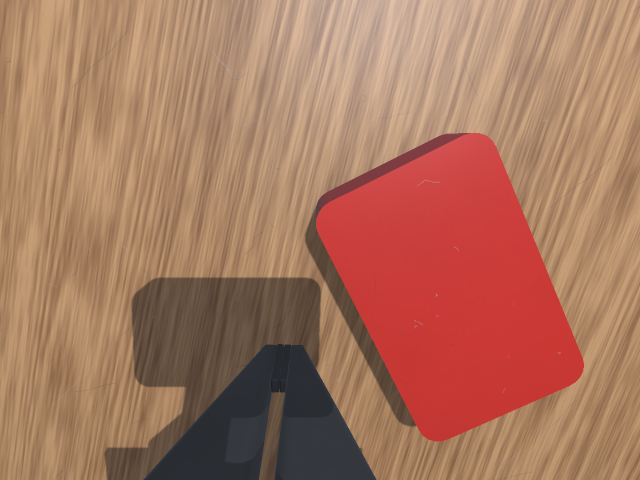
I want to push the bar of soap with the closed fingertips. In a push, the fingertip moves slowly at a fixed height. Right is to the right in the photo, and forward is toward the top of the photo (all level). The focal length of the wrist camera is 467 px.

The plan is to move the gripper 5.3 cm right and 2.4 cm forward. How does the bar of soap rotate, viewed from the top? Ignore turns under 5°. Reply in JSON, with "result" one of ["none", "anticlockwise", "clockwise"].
{"result": "none"}

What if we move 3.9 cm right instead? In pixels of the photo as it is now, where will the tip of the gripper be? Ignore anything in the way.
(391, 348)

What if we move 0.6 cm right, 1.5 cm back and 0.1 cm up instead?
(302, 388)
